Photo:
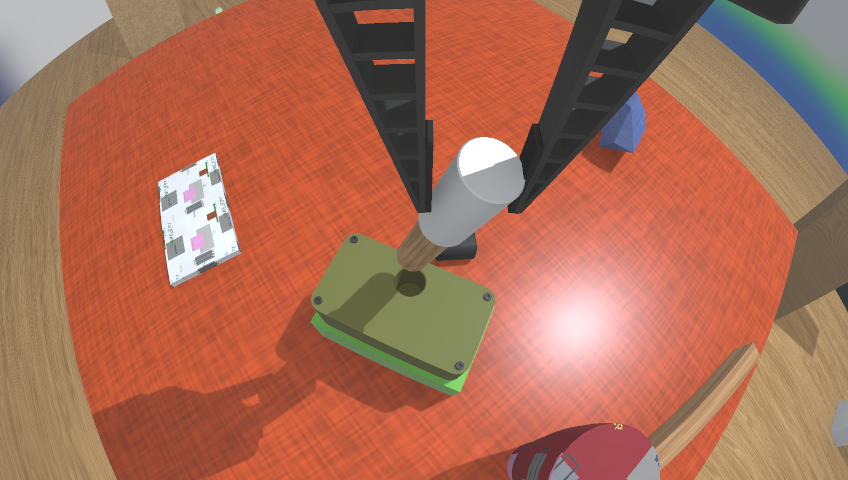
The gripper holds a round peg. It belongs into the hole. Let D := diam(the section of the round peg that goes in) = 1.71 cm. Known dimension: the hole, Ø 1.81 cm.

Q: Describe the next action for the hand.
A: Swing the round peg's top 12.0 degrees left and 11.0 degrees away from the camera, pivoting on its tip. Shift the round peg 0.8 mm left and 4.0 mm towards the camera. Then push it straight in.
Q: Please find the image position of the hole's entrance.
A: [410, 281]
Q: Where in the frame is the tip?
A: [412, 255]
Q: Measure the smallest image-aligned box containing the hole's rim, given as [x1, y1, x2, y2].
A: [394, 267, 425, 296]
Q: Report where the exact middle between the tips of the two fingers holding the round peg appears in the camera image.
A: [469, 202]
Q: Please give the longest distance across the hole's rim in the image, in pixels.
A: 31
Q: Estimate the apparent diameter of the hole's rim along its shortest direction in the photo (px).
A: 28
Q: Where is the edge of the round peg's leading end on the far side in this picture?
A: [414, 240]
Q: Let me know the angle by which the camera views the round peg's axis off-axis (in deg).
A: 19.1
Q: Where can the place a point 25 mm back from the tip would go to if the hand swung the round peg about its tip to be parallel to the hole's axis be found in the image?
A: [413, 232]
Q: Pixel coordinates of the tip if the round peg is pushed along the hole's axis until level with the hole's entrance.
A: [411, 275]
